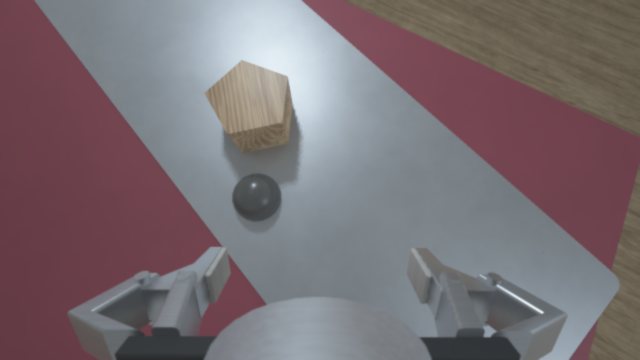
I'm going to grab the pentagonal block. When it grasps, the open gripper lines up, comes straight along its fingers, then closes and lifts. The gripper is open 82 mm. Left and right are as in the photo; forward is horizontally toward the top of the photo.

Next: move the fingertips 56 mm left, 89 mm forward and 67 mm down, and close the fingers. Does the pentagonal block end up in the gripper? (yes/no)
no

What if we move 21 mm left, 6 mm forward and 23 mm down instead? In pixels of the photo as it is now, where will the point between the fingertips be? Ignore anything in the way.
(281, 247)

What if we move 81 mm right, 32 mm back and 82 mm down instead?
(426, 299)

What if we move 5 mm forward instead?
(318, 249)

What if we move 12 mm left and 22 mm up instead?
(287, 263)
